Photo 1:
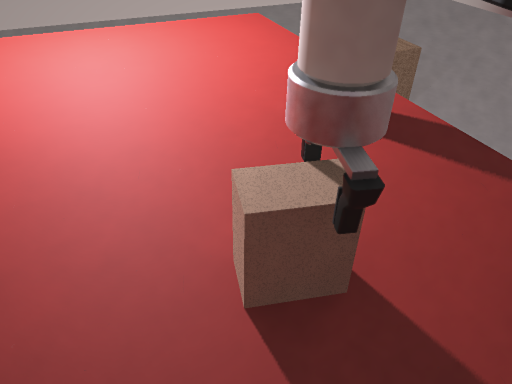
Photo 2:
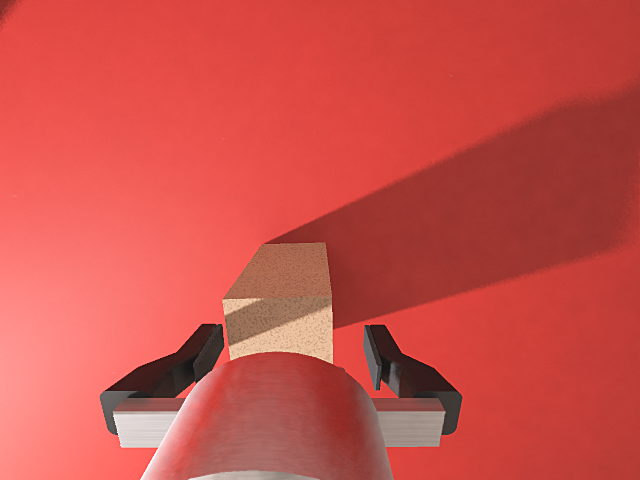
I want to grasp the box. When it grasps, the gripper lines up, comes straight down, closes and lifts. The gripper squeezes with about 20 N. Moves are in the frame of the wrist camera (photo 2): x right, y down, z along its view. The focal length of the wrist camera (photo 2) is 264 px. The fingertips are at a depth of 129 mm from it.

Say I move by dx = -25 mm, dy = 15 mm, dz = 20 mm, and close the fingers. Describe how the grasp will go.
A finger hits the box on the way in.

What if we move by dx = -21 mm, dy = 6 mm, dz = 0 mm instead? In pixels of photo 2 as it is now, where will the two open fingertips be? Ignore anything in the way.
(180, 348) and (320, 348)

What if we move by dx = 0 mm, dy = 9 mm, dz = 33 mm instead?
(243, 330) and (354, 330)

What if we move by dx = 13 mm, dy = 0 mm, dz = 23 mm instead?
(261, 320) and (380, 321)

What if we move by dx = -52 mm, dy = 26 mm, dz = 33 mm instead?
(158, 357) and (270, 358)
